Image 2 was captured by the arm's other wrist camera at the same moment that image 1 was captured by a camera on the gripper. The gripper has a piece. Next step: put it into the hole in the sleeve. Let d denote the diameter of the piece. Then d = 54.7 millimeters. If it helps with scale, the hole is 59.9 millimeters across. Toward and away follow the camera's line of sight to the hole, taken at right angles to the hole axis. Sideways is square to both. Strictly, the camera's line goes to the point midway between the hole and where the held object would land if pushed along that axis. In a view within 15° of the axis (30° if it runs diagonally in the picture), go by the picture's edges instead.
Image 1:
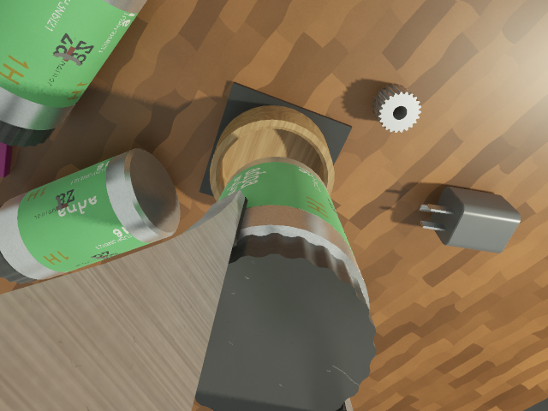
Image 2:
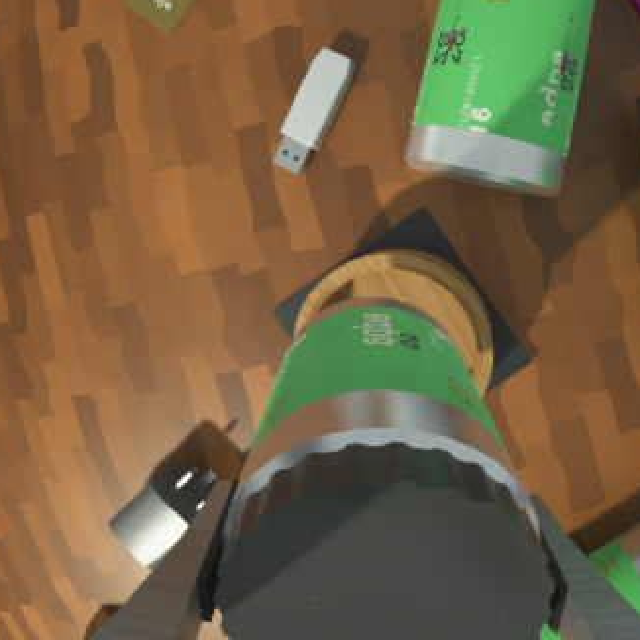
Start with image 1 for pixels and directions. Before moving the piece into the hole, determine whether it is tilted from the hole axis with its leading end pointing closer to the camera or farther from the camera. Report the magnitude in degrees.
farther, 11.5 deg
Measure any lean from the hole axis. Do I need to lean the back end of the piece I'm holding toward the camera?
No.
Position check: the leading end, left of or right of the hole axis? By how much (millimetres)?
right, 1.9 mm
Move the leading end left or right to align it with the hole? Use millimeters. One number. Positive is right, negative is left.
-1.9
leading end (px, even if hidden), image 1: [275, 209]
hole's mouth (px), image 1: [271, 180]
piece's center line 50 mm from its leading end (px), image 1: [273, 255]
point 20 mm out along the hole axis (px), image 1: [271, 197]
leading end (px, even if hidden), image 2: [372, 382]
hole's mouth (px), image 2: [390, 354]
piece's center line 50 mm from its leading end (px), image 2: [376, 462]
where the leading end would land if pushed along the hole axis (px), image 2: [387, 357]
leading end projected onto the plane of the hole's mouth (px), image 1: [275, 180]
